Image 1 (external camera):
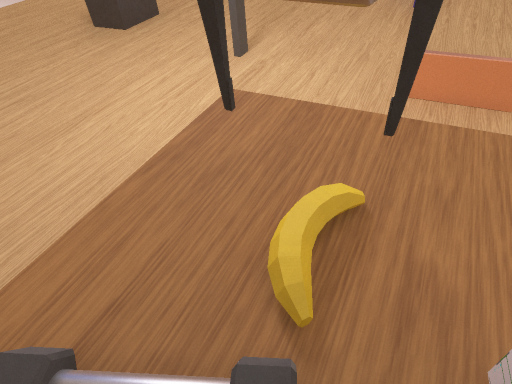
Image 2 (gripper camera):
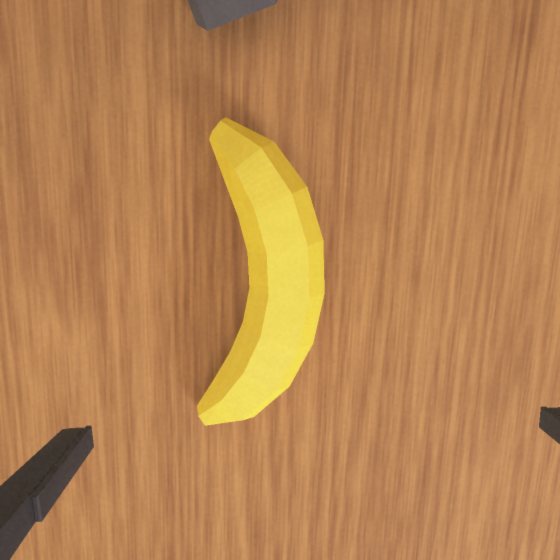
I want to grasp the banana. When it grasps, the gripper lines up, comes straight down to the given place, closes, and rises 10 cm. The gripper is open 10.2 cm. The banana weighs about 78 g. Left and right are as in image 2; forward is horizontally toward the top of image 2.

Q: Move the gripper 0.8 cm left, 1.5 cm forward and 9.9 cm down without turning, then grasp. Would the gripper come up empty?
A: No

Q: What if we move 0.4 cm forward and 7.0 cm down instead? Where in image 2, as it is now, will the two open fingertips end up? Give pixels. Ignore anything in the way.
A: (165, 327) and (425, 318)
